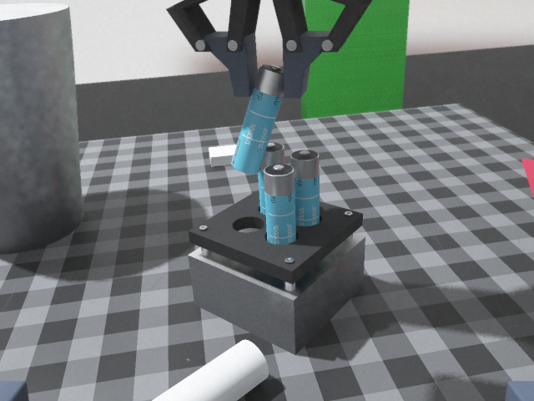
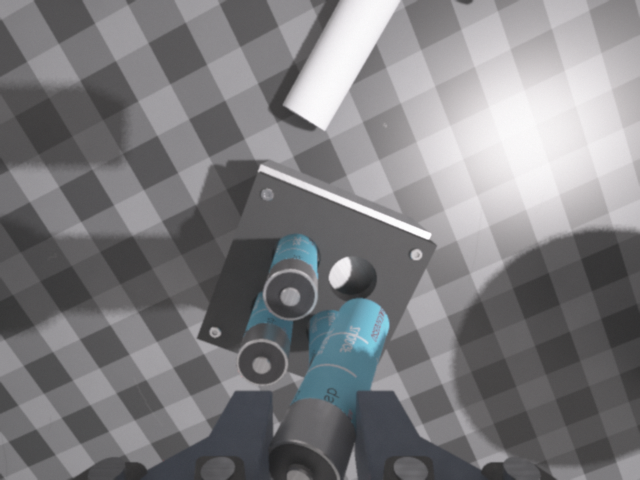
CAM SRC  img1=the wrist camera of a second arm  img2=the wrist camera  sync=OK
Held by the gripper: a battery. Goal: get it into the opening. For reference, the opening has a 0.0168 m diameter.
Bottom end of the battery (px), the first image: [244, 168]
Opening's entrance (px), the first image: [248, 224]
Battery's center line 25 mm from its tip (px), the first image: [259, 120]
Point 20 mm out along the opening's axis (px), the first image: [245, 189]
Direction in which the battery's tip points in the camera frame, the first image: [-0.30, 0.88, 0.38]
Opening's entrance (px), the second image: [353, 279]
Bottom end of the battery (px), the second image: [363, 320]
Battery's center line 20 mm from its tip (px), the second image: [345, 365]
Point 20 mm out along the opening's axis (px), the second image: [358, 301]
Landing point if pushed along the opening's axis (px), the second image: [353, 282]
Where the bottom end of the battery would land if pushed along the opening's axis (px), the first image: [248, 223]
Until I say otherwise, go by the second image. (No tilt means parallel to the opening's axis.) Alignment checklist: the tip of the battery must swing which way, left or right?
left
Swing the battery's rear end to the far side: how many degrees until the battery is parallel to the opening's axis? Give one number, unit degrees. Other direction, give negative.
-3
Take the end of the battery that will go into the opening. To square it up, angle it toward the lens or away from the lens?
Away from the lens
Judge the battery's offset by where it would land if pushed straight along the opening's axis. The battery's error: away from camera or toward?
Away from the camera.
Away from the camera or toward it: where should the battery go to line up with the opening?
Toward it
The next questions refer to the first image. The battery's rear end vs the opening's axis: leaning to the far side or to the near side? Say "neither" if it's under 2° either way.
neither
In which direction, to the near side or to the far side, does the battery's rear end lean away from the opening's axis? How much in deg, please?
2° to the far side
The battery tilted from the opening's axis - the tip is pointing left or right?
Left
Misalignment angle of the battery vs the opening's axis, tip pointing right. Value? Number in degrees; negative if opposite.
-20
